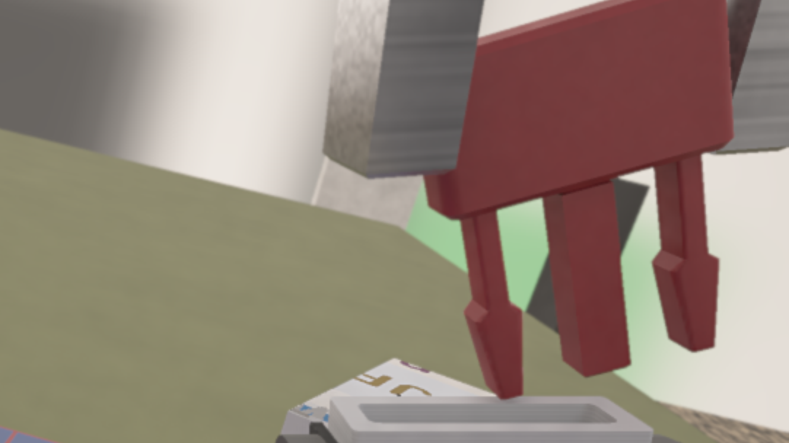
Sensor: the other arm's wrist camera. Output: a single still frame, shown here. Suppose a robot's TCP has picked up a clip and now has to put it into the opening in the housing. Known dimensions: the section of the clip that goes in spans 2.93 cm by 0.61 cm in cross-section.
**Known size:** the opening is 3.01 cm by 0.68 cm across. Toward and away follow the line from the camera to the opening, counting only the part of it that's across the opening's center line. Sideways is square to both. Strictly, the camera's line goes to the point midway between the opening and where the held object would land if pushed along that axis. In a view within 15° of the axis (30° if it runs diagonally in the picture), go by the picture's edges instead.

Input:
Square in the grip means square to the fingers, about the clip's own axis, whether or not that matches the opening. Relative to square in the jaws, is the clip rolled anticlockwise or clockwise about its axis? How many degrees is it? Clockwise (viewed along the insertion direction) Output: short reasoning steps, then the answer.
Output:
Across its leading end, its midline runs from [492, 392] to [703, 339]
Square in the fingers, that would run from [507, 401] to [683, 331]
So it's rolled about 16° clockwise
Answer: 16° clockwise

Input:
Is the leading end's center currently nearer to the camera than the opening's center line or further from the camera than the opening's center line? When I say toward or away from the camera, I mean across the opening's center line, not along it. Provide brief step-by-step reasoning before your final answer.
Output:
Leading end at [596, 366], opening at [484, 412]
Gap along the axis ≈ 3.9 mm
Pushed straight in, it lands at [591, 395]
Its miss has a component of 32.6 px further from the camera
Scale that way ≈ 2.46 px/mm
Offset = 32.6 / 2.46 = 13.3 mm
Answer: further

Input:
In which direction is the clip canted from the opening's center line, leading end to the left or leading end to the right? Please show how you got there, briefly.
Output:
Leading end at [596, 366]
30 mm back along its center line: [570, 136]
If it were straight, that would be at [639, 125]
The difference has a component of 68.1 px to the left
At about 9.53 px/mm, that's 68.1 / 9.53 = 7.1 mm
Its tail end leans asin(7.1 / 30) = 14° that way, so its leading end points to the right
Answer: right

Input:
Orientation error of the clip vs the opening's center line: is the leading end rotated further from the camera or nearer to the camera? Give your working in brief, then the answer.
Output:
If it were straight, the clip would be seen about 74° from end-on
It's seen about 65° from end-on
Its tail end leans 74 - 65 = 9° nearer to the camera, so its leading end points further from the camera
Answer: further

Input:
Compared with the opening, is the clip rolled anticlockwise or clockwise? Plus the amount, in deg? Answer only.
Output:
2° clockwise

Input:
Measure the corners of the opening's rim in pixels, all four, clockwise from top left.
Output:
[355, 403], [592, 403], [621, 422], [370, 422]

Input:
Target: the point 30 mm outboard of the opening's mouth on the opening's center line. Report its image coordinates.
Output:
[519, 164]
